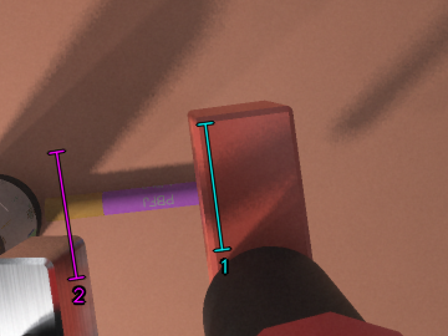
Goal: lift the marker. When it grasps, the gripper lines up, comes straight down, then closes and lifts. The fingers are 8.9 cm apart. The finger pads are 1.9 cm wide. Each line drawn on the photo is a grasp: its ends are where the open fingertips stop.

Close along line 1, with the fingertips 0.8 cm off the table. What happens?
It's held firmly, and lifts cleanly.
